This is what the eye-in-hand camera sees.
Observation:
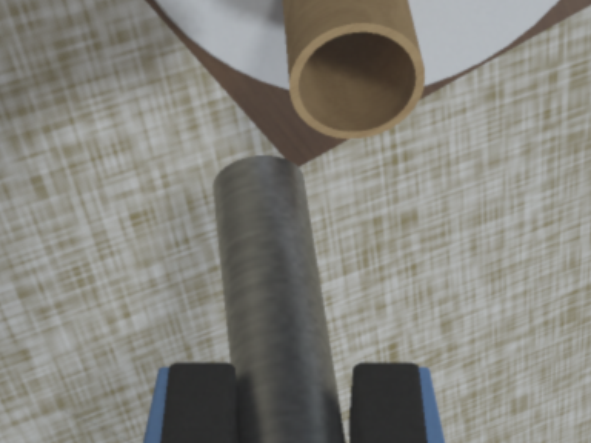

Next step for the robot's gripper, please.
Tilt the grasped rod's back end 3° left and 12° closer to the camera, pivoting on its tip. Move the grasped rod 16.9 mm right and 11.5 mm closer to the camera. Then push it straight in.
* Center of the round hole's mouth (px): (357, 84)
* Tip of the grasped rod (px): (258, 185)
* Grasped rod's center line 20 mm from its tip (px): (272, 291)
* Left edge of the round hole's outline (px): (298, 90)
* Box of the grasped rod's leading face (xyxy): [212, 155, 303, 212]
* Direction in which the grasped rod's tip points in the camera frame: [-0.12, -0.87, 0.47]
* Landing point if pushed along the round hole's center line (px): (257, 153)
